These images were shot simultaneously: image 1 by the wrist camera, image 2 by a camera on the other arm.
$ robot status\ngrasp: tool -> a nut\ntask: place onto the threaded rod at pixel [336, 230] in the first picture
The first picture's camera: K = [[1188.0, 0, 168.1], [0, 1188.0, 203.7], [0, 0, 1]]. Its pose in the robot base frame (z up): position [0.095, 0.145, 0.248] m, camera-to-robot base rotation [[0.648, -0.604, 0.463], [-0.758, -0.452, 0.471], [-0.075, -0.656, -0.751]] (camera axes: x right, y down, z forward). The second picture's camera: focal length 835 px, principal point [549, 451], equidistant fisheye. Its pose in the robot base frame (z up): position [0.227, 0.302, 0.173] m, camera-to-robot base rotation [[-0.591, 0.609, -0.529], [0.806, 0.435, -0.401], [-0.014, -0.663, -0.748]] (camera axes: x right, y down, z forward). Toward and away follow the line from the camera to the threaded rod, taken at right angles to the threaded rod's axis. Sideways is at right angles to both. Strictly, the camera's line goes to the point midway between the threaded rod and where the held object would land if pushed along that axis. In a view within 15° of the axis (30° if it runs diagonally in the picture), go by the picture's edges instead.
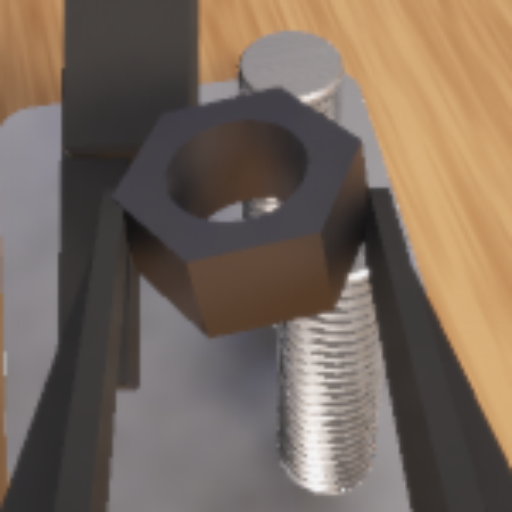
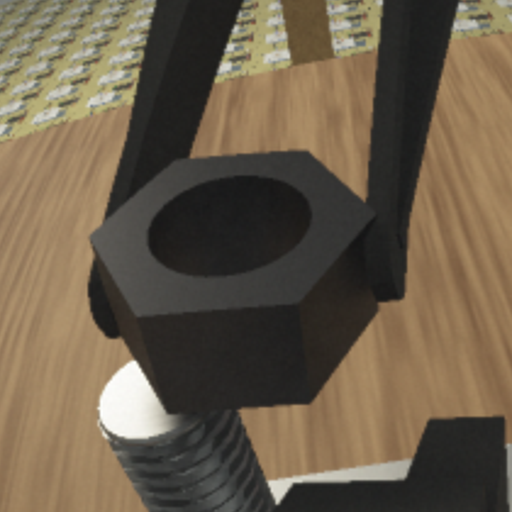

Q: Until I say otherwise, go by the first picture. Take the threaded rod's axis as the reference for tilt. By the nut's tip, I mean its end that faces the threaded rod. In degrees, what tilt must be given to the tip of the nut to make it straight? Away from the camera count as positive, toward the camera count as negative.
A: +3.5°

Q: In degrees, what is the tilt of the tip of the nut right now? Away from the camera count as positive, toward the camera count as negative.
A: -3.5°

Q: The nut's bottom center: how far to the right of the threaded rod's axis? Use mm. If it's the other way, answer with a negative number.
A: -12.8

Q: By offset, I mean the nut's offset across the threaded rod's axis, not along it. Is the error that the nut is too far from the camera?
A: No

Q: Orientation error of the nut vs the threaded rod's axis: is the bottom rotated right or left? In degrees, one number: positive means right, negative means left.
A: 8.0

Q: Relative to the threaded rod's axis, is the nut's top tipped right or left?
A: Left
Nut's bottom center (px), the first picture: [254, 247]
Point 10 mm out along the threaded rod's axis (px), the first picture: [338, 189]
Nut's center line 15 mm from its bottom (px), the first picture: [238, 178]
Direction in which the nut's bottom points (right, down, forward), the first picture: [0.21, 0.70, 0.69]
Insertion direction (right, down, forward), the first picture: [0.08, 0.66, 0.75]
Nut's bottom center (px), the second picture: [245, 321]
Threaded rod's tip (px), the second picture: [157, 389]
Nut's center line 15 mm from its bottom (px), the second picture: [230, 235]
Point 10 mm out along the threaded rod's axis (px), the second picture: [133, 335]
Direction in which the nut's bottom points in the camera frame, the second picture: [-0.13, 0.61, 0.78]
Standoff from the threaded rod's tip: 5.0 mm
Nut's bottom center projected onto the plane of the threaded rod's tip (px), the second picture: [254, 348]
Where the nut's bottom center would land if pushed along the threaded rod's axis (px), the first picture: [255, 267]
